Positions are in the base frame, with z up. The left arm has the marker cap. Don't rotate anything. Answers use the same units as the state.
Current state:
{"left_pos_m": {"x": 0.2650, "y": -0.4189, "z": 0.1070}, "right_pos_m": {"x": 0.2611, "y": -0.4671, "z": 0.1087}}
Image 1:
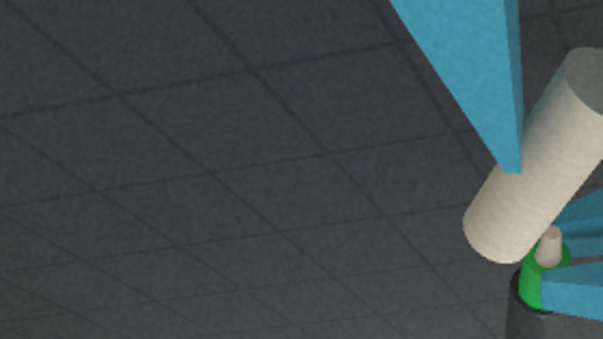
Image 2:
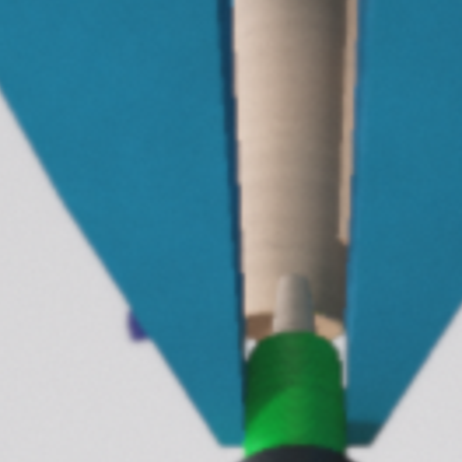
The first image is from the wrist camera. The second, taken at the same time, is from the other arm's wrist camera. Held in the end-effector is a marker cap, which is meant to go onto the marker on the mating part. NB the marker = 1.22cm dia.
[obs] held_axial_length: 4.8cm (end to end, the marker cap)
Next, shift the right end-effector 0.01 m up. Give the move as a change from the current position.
{"x": 0.0000, "y": 0.0000, "z": 0.0100}
